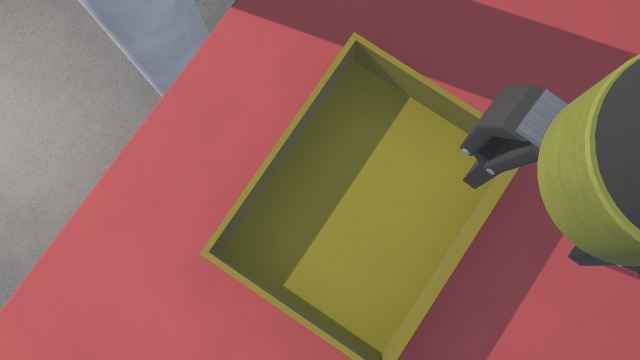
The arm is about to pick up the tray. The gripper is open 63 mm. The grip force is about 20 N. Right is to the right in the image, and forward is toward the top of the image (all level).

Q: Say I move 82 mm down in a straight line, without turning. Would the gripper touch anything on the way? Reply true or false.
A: true
